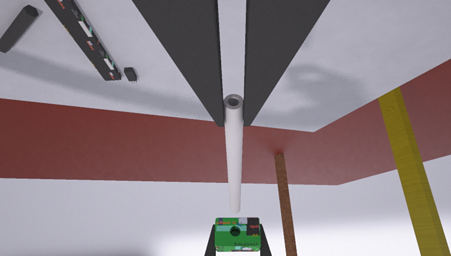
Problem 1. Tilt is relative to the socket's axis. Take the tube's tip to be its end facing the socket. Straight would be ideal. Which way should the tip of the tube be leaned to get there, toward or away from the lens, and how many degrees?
Toward the lens, 2.2°
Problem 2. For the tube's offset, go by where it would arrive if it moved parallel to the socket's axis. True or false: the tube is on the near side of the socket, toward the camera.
False
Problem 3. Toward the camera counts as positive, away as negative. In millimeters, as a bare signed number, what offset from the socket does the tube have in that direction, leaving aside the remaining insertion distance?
-7
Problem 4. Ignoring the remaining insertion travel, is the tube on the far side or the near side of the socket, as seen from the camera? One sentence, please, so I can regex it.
It is on the far side.
